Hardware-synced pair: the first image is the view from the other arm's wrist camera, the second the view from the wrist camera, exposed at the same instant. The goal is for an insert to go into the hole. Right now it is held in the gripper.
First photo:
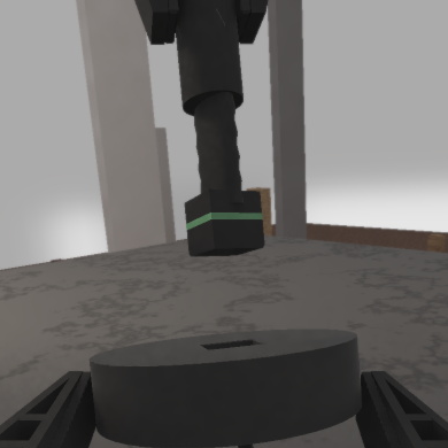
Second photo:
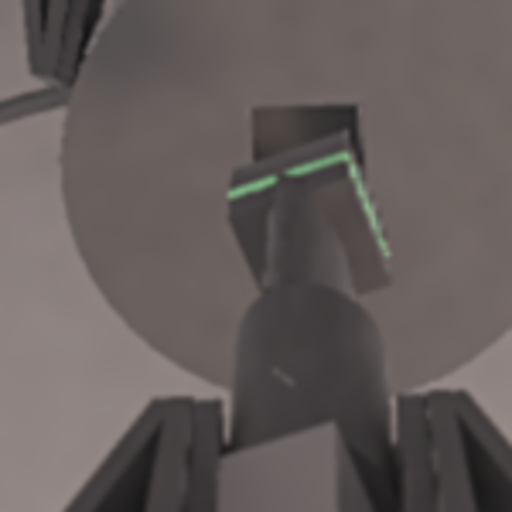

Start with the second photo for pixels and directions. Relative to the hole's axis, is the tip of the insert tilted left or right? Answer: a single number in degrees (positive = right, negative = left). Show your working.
Tip at (309, 199)
50 mm back along its center line: (312, 462)
If it were straight, that would be at (316, 431)
The difference has a component of 4.9 px left
At about 12.47 px/mm, that's 4.9 / 12.47 = 0.4 mm
Its tail end leans asin(0.4 / 50) = 0° that way
Final answer: 0
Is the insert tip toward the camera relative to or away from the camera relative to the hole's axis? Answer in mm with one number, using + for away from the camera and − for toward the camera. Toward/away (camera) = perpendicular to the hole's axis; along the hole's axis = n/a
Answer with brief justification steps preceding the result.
The second photo: tip at (309, 199), hole at (308, 158)
The first photo: tip at (226, 252), hole at (232, 344)
Let g be the gap along the axis, d the offset away from the second photo's camera, and s the offset to the right in the second photo
s ≈ 0.0 mm
In the second photo it looks 4.4 mm out along the axis: 0.35 g + 0.94 d = 4.4
In the first photo it looks 20.9 mm out along the axis: 0.99 g + 0.1 d - 0.02 s = 20.9
Solving: g = 21.4 mm, d = -3.3 mm
Final answer: -3.3
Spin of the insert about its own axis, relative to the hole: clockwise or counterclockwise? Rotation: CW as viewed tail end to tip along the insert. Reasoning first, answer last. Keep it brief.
Across its tip, its midline runs from (256, 217) to (362, 181)
Matched to the hole, that would run from (253, 202) to (366, 196)
So it's rolled about 18° counterclockwise
Final answer: Counterclockwise
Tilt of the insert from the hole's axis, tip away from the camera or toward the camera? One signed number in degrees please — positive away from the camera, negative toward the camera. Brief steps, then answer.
If it were straight, the insert would be seen about 22° from end-on
It's seen about 25° from end-on
Its tail end leans 25 - 22 = 3° away from the camera, so its tip points toward the camera
Final answer: -3
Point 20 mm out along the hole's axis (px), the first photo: (224, 259)
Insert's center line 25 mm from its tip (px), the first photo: (216, 142)
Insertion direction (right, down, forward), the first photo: [0.09, 0.99, 0.08]
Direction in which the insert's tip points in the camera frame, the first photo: [0.09, 1.00, 0.02]
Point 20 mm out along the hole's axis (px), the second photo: (310, 222)
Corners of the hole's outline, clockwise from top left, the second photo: (249, 109), (360, 103), (364, 206), (256, 212)
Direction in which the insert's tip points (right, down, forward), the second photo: [-0.03, -0.46, 0.89]
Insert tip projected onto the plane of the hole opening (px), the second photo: (307, 133)
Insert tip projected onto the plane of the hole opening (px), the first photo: (234, 345)
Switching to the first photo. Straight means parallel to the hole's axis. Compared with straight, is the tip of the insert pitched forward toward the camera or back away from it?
The tip is pitched forward toward the camera.
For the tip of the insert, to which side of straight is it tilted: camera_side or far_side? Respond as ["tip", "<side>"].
["tip", "camera_side"]
